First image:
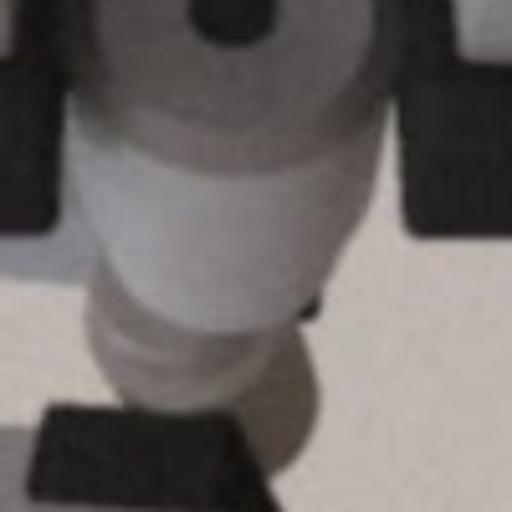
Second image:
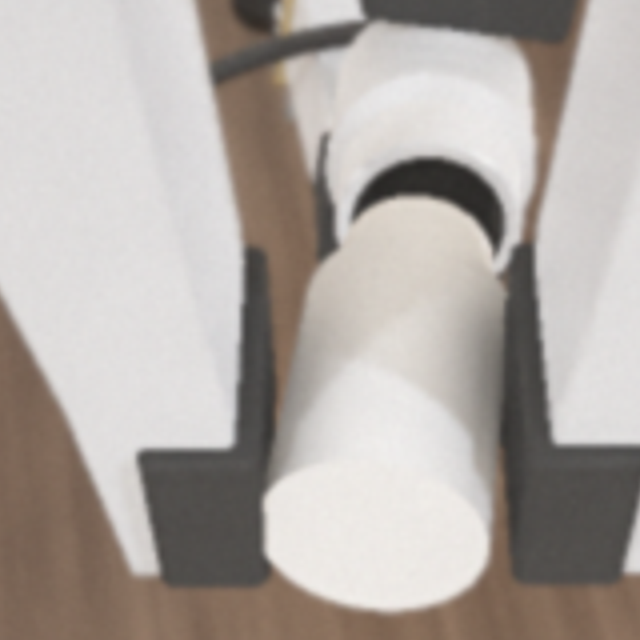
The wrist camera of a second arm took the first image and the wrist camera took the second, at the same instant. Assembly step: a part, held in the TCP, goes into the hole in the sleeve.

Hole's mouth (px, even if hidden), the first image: (224, 223)
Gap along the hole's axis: 11.5 mm

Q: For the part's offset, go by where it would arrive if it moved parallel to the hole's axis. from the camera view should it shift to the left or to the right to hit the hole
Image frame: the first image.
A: to the right

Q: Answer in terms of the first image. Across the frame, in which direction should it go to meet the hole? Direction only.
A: right
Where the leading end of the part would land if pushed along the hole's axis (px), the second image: (421, 185)
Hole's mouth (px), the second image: (427, 226)
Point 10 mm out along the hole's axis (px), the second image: (425, 286)
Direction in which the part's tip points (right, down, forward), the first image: [-0.15, -0.46, -0.87]

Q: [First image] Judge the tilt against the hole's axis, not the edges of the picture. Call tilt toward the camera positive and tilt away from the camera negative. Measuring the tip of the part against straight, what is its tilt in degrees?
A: +3°

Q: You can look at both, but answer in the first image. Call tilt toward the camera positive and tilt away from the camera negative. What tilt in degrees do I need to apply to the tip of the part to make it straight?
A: -3°
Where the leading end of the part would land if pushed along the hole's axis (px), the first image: (168, 205)

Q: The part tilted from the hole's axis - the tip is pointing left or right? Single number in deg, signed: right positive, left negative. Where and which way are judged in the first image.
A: -9

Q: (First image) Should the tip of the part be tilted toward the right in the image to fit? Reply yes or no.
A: yes

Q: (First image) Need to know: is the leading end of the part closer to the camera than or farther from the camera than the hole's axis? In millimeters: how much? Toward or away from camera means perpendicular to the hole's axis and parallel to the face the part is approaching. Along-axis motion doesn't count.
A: 1.4 mm farther

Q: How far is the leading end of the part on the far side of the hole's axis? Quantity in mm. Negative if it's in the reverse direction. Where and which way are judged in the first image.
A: 1.4
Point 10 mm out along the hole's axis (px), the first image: (222, 283)
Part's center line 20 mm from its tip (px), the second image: (389, 429)
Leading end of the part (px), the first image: (169, 274)
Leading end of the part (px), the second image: (418, 254)
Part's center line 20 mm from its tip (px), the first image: (210, 361)

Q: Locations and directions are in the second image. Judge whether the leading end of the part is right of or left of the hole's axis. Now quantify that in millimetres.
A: 0.7 mm left
